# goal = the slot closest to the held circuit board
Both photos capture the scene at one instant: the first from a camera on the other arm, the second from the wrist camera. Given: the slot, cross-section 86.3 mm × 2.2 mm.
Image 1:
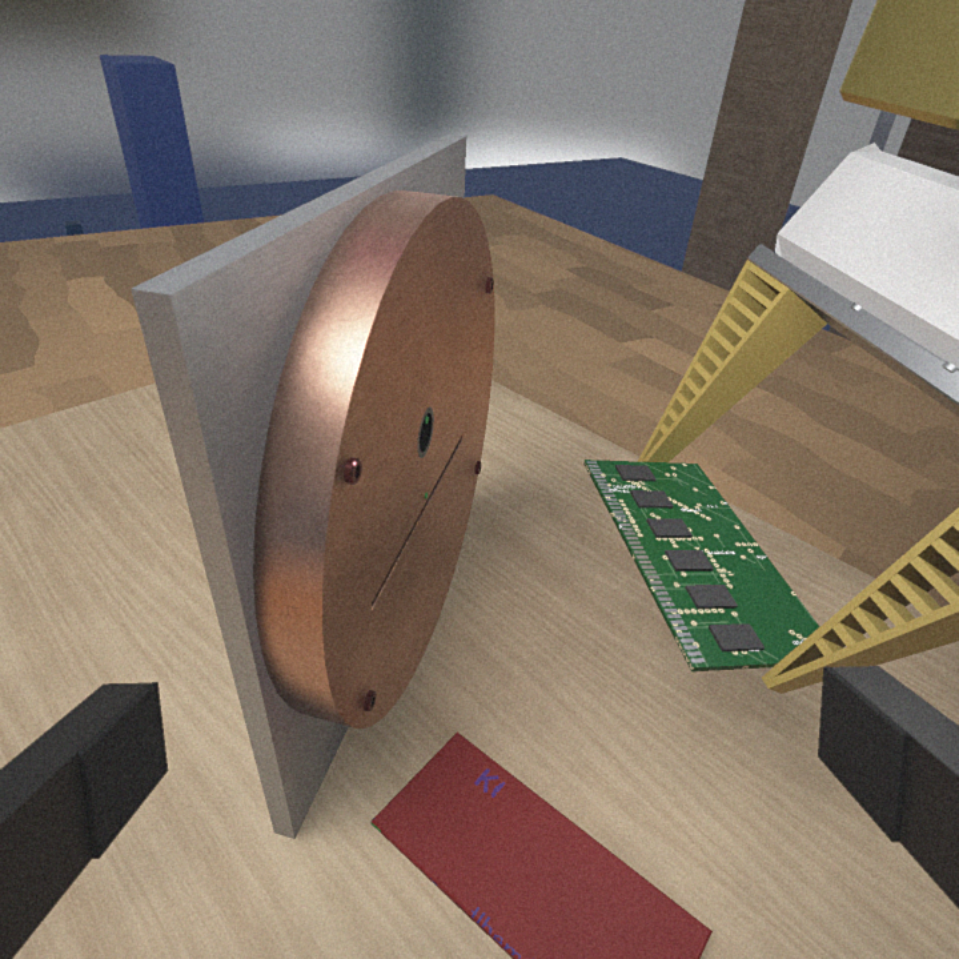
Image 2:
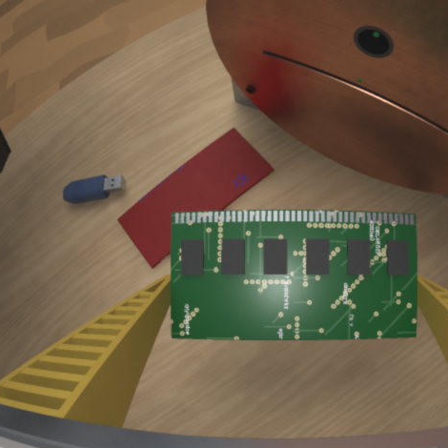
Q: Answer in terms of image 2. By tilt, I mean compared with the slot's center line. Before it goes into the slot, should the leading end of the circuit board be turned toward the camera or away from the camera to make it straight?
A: away

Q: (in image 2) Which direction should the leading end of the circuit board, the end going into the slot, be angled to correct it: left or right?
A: right

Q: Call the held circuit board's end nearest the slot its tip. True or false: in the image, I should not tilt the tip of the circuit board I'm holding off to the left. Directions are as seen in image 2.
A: True

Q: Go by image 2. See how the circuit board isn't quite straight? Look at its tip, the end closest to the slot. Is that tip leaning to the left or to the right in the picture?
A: Left
